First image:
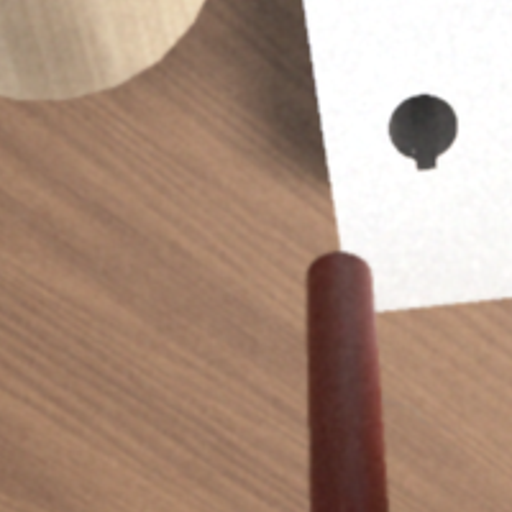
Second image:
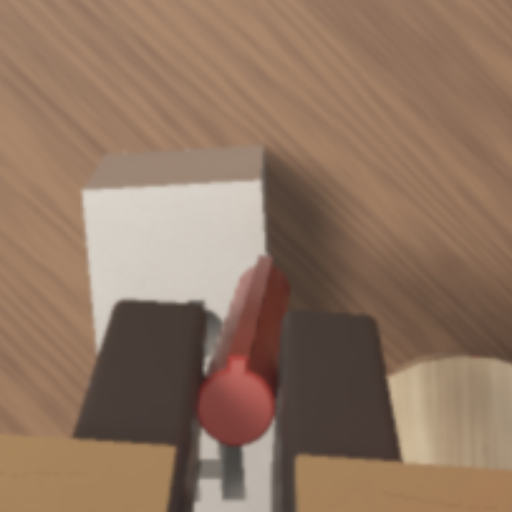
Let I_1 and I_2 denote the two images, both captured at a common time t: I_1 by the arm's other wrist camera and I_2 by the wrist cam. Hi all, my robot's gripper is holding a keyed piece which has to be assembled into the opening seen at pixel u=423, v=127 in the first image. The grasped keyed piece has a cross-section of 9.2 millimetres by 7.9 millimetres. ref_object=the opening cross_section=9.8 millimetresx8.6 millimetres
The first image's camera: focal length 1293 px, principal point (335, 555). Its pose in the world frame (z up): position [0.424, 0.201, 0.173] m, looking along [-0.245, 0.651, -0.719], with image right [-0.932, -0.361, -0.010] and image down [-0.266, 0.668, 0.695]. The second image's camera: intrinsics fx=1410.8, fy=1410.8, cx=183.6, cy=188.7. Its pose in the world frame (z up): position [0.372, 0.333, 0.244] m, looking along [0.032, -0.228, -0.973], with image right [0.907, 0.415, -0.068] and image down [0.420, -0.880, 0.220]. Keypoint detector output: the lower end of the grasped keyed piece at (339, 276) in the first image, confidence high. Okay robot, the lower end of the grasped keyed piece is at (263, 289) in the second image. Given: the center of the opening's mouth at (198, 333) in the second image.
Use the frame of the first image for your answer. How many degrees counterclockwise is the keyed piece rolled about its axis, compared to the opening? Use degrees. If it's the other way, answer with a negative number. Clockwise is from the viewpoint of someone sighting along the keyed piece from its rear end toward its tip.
-7
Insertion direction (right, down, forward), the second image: [0.07, -0.22, 0.97]
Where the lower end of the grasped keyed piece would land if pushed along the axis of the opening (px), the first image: (339, 219)
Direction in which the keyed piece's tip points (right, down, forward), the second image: [0.09, -0.09, 0.99]
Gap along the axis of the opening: 13.0 mm
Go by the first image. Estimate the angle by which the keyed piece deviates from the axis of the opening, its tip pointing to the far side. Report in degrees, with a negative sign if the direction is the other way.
-7
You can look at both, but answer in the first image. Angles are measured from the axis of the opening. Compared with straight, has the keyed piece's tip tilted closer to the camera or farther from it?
Closer to the camera.
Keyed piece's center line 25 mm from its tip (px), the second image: (256, 320)
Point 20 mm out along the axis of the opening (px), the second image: (190, 376)
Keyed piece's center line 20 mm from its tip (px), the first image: (344, 397)
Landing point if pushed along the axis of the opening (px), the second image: (264, 265)
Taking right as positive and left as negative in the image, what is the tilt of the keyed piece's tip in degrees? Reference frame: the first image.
-2°
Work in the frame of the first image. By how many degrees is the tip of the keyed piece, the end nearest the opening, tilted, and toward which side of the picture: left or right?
2° to the left
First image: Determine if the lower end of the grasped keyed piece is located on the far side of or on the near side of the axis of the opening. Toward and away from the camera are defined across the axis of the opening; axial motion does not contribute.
Far side
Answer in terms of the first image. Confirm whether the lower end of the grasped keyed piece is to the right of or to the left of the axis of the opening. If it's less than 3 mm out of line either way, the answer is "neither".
Left
